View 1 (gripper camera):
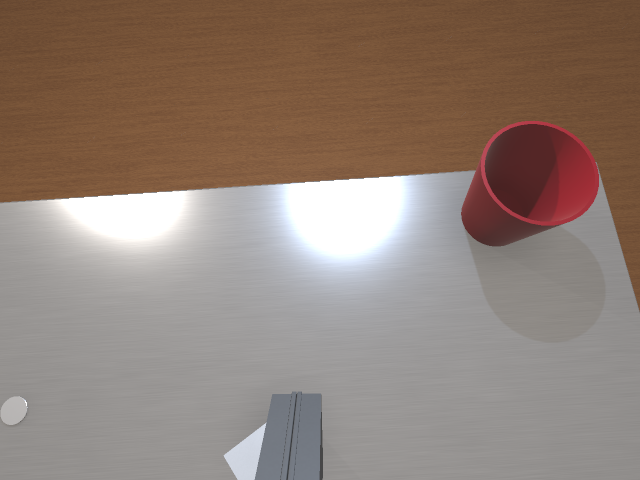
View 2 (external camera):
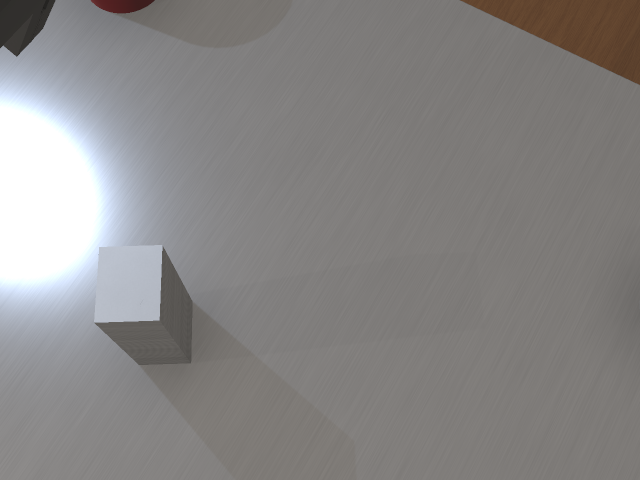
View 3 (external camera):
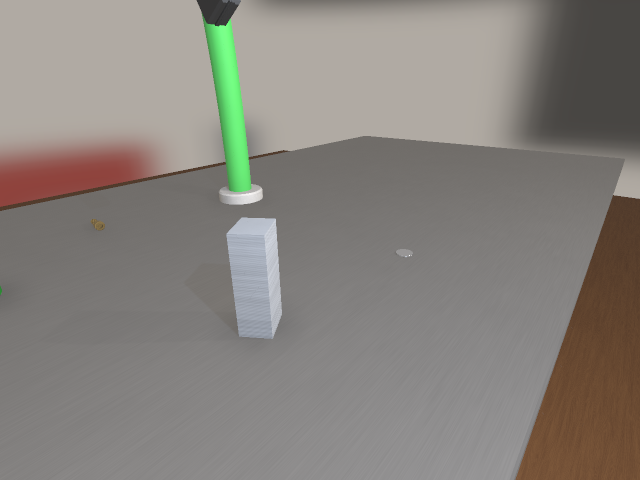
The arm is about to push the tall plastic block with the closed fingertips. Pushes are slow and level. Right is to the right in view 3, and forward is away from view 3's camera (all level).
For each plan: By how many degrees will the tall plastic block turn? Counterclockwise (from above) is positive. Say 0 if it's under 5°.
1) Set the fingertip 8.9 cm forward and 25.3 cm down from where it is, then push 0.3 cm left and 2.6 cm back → 0
